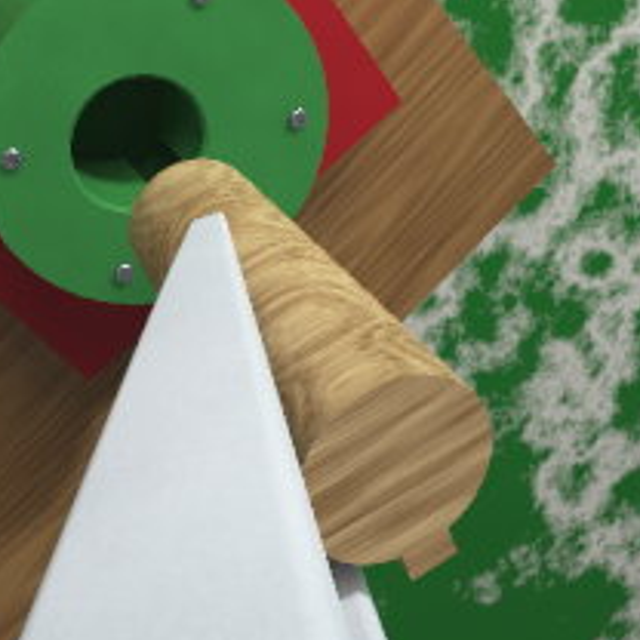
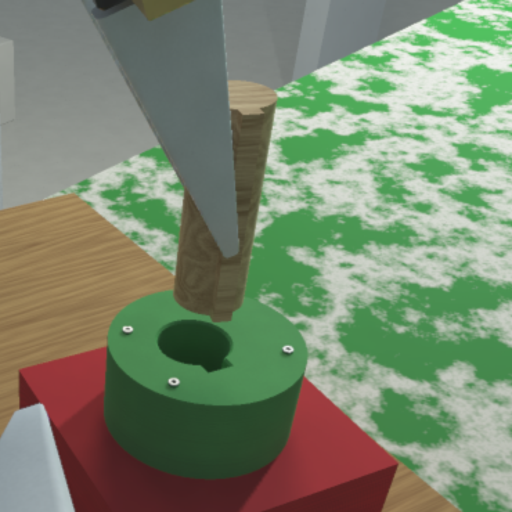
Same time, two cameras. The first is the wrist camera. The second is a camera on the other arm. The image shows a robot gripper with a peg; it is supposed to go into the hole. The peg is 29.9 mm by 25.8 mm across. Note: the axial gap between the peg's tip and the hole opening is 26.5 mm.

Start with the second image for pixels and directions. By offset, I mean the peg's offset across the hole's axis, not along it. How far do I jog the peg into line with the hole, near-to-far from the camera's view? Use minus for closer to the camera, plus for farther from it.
+7.4 mm

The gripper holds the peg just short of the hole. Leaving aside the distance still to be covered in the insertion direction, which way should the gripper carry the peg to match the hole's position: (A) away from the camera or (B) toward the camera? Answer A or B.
A

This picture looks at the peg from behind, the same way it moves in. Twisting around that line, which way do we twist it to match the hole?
Counterclockwise.

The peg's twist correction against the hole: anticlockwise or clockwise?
The twist correction is anticlockwise.

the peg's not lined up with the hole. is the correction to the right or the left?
to the left
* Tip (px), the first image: (194, 223)
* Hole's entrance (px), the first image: (139, 145)
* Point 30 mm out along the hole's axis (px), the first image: (183, 196)
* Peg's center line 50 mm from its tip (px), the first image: (306, 360)
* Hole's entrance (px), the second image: (193, 341)
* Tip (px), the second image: (208, 295)
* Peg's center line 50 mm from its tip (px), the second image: (225, 169)
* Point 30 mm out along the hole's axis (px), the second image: (202, 276)
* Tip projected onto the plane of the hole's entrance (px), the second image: (200, 353)
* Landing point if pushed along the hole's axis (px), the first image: (154, 175)
